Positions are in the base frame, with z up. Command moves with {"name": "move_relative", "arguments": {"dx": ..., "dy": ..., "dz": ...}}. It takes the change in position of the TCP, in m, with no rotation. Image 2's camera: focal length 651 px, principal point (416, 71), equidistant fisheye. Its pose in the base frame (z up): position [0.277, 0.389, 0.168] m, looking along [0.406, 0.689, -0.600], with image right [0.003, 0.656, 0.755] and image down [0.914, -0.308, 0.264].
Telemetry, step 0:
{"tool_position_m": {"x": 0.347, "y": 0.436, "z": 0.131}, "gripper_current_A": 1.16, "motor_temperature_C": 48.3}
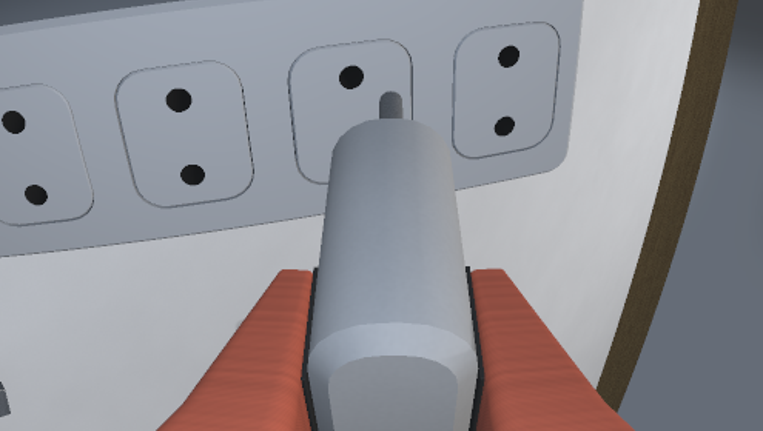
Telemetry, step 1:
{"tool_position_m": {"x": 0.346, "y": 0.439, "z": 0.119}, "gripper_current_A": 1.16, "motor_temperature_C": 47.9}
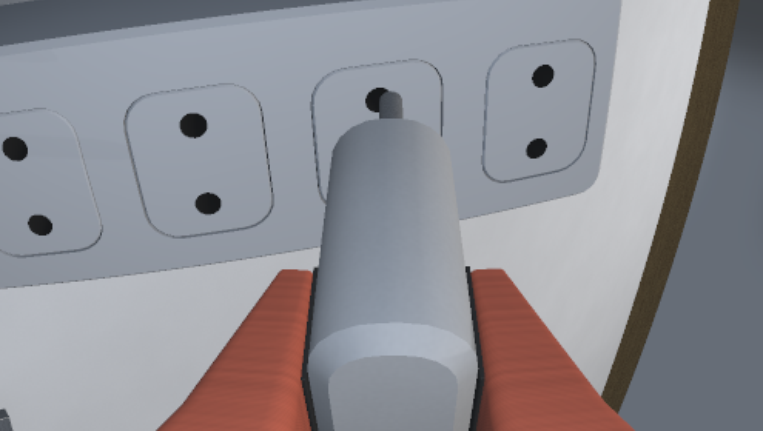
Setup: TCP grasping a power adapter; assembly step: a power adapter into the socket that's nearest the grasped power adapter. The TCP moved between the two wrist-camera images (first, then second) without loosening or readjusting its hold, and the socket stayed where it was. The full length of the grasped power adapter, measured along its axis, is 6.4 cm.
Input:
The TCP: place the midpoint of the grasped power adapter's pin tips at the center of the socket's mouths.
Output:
{"name": "move_relative", "arguments": {"dx": 0.004, "dy": 0.004, "dz": -0.007}}
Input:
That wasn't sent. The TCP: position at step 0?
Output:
{"x": 0.347, "y": 0.436, "z": 0.131}
